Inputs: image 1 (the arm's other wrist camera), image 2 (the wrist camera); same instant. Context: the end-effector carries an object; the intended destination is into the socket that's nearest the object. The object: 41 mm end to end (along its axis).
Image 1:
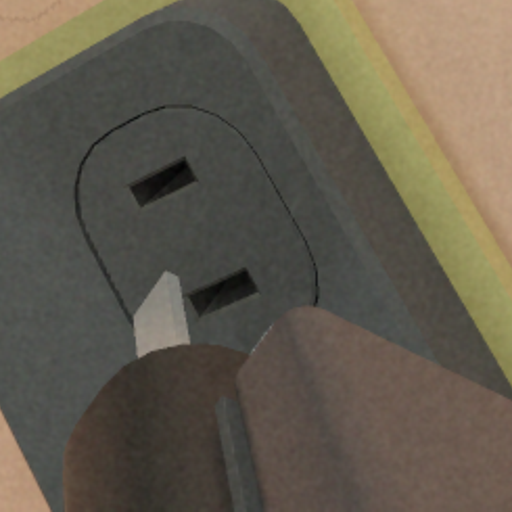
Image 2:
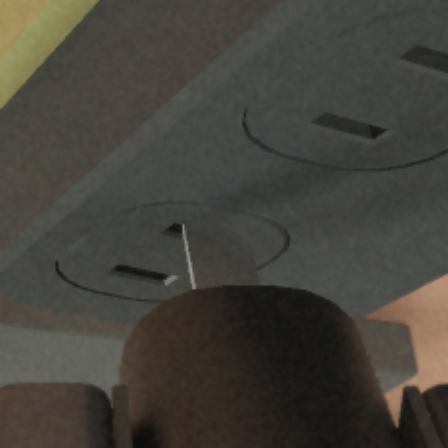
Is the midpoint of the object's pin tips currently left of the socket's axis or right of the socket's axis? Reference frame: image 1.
Right
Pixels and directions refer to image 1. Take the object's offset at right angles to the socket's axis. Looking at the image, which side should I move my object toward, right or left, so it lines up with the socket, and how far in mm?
Left, 3 mm
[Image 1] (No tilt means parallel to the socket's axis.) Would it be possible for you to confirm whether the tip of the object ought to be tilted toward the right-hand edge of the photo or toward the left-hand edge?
It ought to be tilted toward the right-hand edge.
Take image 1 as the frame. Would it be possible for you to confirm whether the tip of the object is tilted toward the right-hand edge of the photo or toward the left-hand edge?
It is tilted toward the left-hand edge.
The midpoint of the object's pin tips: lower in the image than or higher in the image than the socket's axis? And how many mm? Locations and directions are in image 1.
Lower, 6 mm
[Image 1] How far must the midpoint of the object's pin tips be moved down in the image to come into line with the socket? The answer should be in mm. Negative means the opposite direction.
-6
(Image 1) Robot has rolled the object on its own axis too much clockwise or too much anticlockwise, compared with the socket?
anticlockwise
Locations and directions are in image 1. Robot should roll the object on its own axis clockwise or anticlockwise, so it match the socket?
clockwise
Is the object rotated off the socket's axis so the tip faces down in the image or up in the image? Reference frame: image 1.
Up
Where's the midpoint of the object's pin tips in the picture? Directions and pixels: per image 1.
[209, 319]
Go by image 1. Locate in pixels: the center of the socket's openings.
[191, 239]
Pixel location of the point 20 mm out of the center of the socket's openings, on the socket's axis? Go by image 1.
[124, 312]
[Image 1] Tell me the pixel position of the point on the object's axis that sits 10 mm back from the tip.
[223, 393]
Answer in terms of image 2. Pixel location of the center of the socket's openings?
[169, 256]
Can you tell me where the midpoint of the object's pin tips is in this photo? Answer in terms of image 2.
[209, 273]
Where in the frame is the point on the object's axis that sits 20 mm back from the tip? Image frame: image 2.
[240, 427]
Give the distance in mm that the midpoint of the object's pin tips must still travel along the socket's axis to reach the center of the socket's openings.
4 mm
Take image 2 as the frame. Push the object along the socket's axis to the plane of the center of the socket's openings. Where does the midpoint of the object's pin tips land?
[206, 234]
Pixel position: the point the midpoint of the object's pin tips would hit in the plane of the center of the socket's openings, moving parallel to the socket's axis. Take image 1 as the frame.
[220, 303]
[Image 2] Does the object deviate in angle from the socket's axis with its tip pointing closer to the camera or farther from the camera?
Farther
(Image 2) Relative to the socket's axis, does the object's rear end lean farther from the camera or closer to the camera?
Closer
